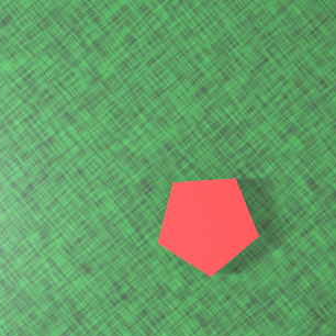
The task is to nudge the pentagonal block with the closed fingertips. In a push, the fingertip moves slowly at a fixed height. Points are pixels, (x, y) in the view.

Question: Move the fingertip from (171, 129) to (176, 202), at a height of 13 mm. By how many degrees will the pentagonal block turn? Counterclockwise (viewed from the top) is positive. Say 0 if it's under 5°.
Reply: 19
